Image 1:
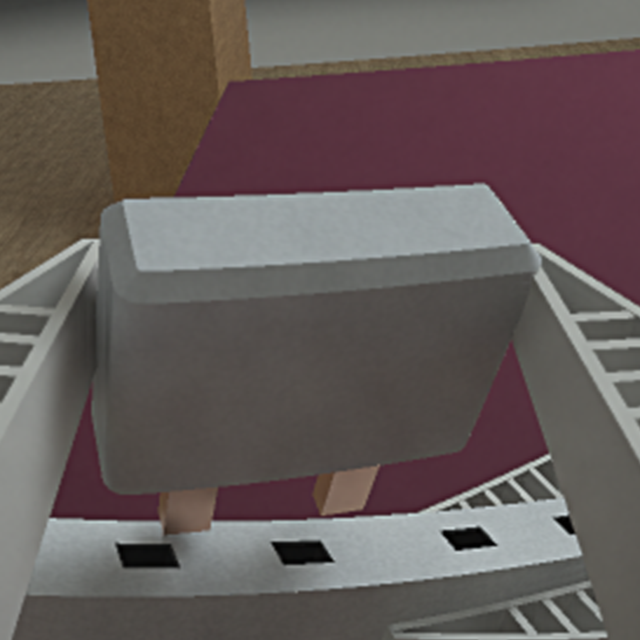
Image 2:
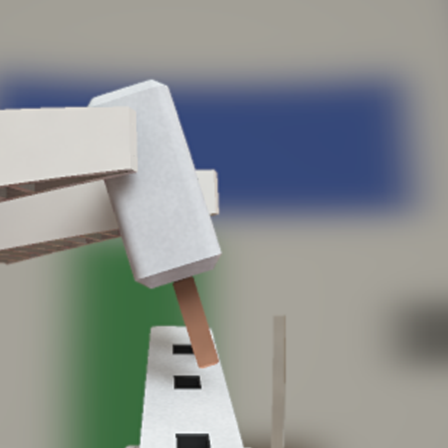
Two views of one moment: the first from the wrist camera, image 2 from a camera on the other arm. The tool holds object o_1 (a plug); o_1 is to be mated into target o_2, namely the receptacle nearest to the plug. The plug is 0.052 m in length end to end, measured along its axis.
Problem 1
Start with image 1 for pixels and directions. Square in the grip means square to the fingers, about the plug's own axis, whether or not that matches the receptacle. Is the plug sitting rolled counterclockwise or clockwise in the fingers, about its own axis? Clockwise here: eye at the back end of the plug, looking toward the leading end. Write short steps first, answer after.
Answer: Across its leading end, its midline runs from [160, 525] to [357, 500]
Square in the fingers, that would run from [159, 501] to [363, 523]
So it's rolled about 17° counterclockwise
Final answer: Counterclockwise
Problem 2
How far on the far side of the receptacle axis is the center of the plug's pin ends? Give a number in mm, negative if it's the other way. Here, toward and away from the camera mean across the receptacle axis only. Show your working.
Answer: Image 1: leading end at [262, 514], receptacle at [227, 555]
Image 2: leading end at [206, 355], receptacle at [185, 364]
Let g be the gap along the axis, d the offset away from image 1's camera, and s the offset to the right in image 1
s ≈ 3.1 mm
In image 1 it looks 6.9 mm out along the axis: 0.8 g + 0.6 d - 0.01 s = 6.9
In image 2 it looks 4.4 mm across the axis (right is positive): 0.91 d - 0.4 s = 4.4
Solving: g = 4.0 mm, d = 6.2 mm
Final answer: 6.2
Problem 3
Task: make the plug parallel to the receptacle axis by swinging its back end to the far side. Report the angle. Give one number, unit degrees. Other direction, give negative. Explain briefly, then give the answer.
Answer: If it were straight, the plug would be seen about 56° from end-on
It's seen about 36° from end-on
Its back end leans 56 - 36 = 20° to the near side, so its leading end points to the far side
Final answer: 20
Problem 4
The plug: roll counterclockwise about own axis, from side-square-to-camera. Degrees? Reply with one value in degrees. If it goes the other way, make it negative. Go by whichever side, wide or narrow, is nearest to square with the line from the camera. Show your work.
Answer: Across its leading end, its midline runs from [160, 525] to [357, 500]
Square to the camera, that would run from [162, 488] to [362, 536]
So it's rolled about 26° counterclockwise
Final answer: 26
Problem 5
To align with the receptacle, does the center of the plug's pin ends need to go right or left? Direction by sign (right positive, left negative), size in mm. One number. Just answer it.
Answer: -3.1
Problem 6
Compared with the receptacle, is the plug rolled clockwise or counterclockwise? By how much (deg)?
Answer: Clockwise, 1°
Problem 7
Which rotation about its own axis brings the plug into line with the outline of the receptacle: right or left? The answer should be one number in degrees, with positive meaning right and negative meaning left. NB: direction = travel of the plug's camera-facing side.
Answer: 1
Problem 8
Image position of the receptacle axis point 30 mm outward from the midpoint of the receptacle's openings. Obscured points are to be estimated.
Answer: [275, 366]
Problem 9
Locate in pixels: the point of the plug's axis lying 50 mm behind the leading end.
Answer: [328, 240]
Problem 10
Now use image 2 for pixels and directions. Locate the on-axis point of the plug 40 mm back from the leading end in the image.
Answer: [149, 171]
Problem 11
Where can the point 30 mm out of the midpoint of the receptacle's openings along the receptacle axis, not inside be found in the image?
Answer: [188, 226]
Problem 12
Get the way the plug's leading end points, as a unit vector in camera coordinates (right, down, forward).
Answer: [0.30, 0.95, 0.06]
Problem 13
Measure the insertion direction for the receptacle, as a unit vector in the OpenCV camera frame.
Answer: [-0.01, 0.97, 0.23]
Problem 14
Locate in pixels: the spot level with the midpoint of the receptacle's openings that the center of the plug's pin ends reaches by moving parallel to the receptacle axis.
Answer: [206, 373]
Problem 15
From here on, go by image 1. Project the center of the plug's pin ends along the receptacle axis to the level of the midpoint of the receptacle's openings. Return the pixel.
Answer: [256, 536]
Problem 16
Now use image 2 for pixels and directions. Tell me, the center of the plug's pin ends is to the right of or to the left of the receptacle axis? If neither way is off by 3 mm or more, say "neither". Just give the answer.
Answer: Right
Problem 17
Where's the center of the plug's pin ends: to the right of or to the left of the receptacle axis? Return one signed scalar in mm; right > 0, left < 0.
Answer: 4.5
